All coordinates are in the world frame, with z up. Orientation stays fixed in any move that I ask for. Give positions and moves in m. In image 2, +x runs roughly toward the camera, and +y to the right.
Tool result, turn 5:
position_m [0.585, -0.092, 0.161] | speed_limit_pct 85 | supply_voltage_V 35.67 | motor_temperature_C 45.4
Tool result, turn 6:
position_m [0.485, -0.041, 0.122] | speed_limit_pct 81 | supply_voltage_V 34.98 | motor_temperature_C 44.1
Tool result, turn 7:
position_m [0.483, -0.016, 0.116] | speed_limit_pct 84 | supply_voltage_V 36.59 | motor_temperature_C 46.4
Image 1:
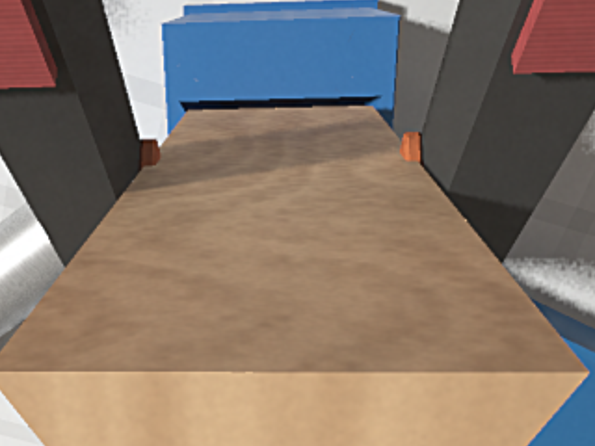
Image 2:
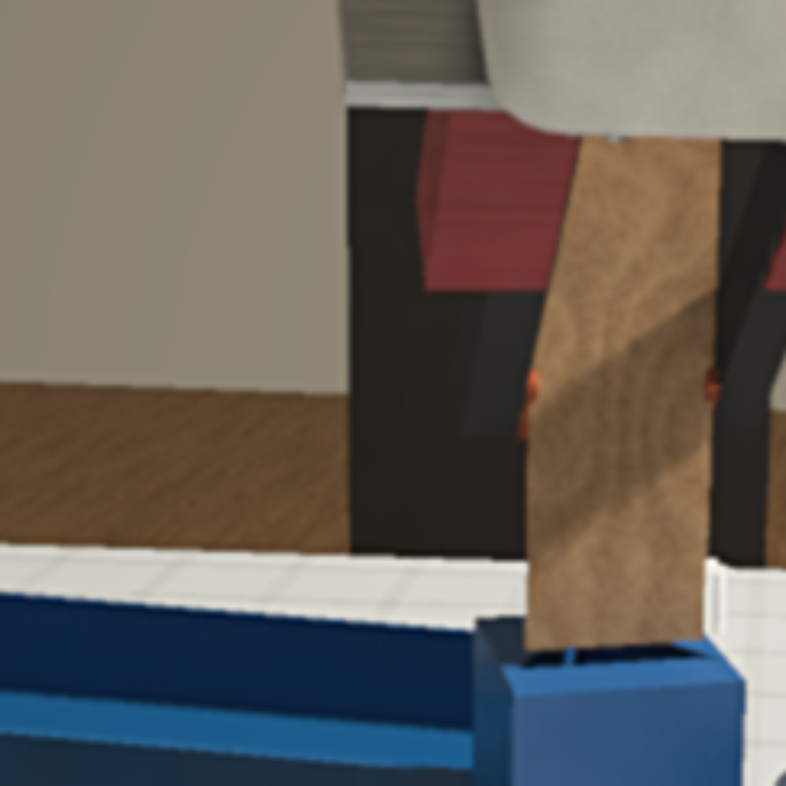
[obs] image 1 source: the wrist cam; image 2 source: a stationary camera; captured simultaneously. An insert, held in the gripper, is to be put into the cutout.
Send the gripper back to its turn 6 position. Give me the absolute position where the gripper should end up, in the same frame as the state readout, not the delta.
[0.485, -0.041, 0.122]

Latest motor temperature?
46.4 C
